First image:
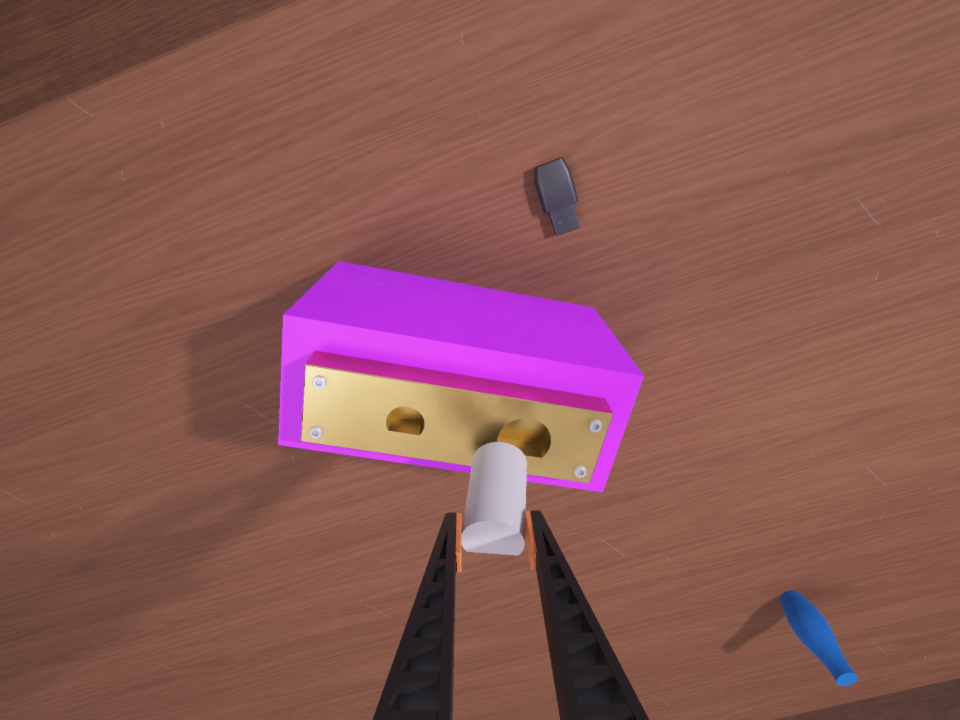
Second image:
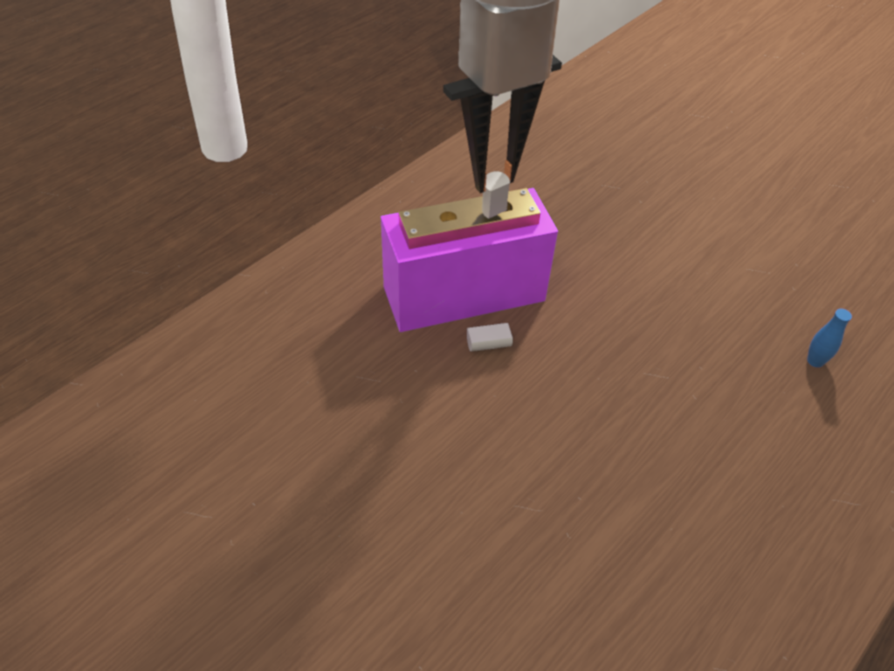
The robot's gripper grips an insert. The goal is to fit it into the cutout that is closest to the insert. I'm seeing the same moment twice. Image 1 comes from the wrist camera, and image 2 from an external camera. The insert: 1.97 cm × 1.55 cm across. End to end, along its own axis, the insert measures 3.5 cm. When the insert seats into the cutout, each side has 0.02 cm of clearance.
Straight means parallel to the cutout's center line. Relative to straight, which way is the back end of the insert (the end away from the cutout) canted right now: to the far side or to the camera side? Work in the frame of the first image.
Far side
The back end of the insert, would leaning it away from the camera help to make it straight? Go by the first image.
No
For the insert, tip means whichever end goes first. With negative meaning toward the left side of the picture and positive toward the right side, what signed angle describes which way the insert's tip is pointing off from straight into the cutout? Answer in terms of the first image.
+8°
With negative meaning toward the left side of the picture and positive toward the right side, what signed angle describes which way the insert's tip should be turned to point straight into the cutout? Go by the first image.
-8°
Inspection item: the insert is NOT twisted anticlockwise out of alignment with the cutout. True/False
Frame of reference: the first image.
False
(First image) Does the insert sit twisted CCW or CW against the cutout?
It sits twisted 11° CCW.
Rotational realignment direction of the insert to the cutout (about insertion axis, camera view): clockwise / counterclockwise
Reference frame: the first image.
clockwise
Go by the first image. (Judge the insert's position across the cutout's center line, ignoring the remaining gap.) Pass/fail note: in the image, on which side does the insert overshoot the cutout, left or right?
Left
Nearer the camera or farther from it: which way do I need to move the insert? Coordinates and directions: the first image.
Nearer the camera.
